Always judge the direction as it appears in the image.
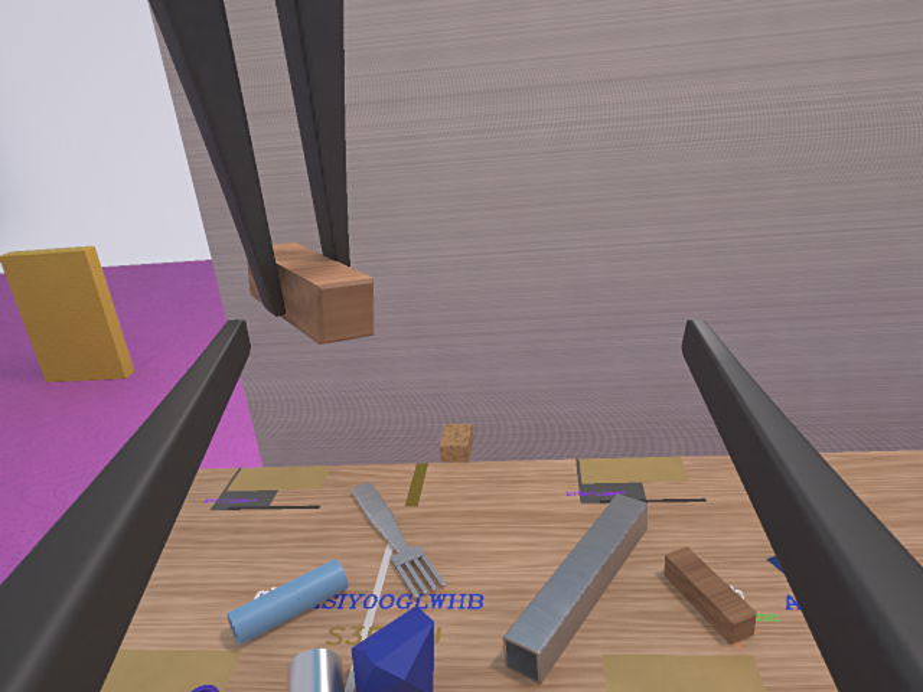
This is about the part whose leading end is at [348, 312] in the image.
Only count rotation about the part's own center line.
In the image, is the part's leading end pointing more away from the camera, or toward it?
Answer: Toward
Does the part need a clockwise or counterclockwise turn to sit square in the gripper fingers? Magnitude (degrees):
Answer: 8 deg counterclockwise
